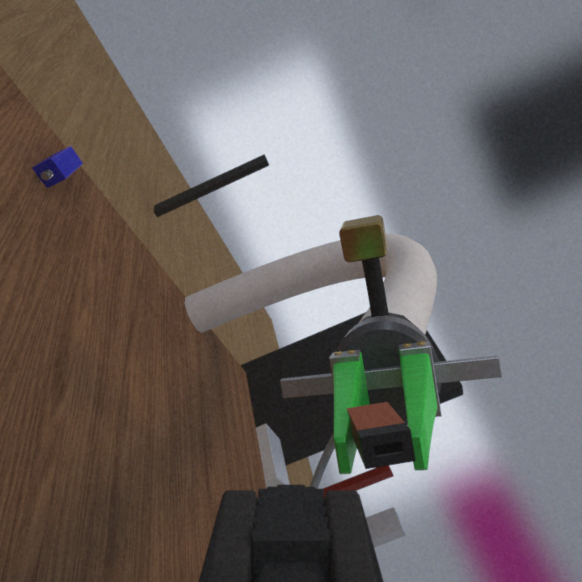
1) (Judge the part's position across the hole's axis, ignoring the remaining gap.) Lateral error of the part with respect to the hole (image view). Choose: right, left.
Left
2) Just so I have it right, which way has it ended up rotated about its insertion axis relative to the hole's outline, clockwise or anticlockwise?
Clockwise
